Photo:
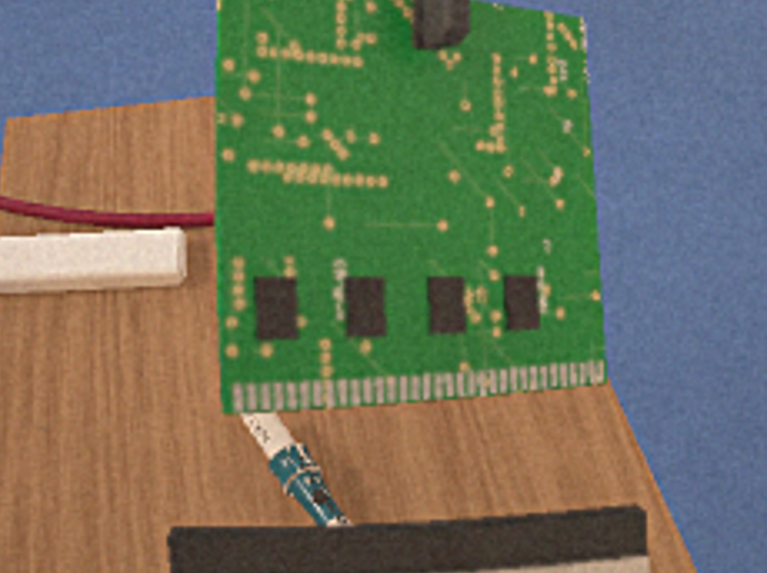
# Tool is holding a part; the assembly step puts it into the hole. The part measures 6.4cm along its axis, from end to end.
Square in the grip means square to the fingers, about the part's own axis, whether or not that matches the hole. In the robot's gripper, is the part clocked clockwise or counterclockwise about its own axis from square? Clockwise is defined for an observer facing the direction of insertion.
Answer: clockwise

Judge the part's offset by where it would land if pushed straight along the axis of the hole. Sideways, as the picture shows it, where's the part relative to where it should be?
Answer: Too far right

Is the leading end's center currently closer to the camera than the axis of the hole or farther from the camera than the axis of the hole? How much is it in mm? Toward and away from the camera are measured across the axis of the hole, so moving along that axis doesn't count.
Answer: 5.5 mm farther

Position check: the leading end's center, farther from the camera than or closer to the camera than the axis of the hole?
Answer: farther

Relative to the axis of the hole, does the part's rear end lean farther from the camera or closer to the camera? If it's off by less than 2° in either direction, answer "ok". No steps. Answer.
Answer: farther

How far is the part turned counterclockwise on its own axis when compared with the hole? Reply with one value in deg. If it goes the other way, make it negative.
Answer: 26

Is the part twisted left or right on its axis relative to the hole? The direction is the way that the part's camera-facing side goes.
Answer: right

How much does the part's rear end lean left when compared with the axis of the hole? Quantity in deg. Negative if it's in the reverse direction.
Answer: 1

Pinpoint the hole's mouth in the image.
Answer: x=408, y=526

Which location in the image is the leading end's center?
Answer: x=434, y=400

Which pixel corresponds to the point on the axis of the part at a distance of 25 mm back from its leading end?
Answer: x=426, y=237

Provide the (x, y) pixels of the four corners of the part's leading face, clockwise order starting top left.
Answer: x=230, y=413, x=595, y=384, x=601, y=384, x=234, y=414

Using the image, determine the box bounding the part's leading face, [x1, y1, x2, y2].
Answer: [230, 384, 601, 414]

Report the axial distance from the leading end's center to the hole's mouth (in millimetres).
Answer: 18.3

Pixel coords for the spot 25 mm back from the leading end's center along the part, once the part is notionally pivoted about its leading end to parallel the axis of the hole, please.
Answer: x=428, y=236

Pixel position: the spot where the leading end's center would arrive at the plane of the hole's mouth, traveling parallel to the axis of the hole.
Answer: x=439, y=515

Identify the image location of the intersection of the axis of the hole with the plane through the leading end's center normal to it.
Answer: x=402, y=408
